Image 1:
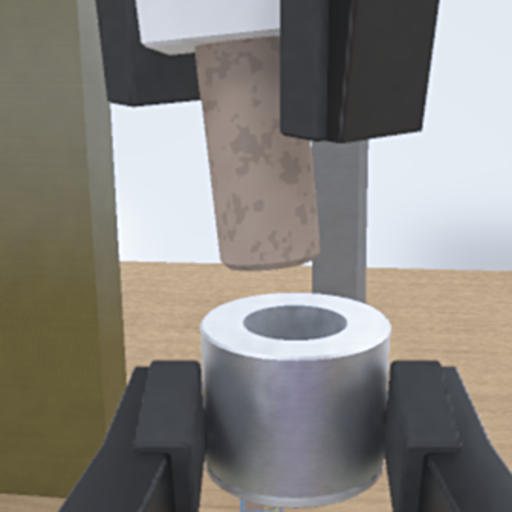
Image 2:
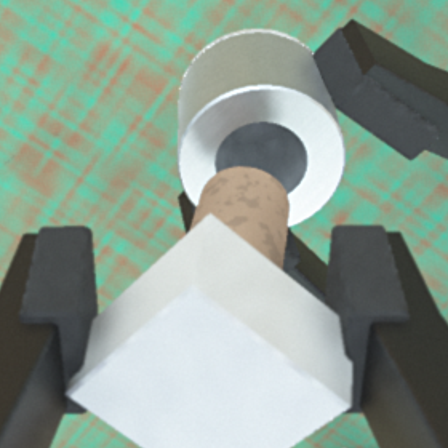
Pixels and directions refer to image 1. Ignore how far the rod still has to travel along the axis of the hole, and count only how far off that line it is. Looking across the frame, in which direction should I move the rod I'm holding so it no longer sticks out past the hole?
To the right.
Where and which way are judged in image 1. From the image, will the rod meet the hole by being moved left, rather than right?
No
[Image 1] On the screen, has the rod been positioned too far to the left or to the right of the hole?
It has been positioned too far to the left.
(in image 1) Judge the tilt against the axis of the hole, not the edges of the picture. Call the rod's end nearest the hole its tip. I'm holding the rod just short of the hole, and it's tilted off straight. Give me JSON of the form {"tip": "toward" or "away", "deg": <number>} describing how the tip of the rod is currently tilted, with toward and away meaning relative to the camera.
{"tip": "toward", "deg": 7}
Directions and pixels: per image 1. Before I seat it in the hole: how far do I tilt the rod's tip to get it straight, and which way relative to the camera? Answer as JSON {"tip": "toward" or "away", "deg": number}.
{"tip": "away", "deg": 7}
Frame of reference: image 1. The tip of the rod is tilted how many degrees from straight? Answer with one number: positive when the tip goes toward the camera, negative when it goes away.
+7°
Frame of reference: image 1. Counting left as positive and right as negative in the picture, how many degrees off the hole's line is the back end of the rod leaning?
6°
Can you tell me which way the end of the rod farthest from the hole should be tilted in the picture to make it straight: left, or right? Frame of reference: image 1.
Right
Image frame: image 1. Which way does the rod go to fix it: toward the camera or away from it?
Toward the camera, 1.0 mm.
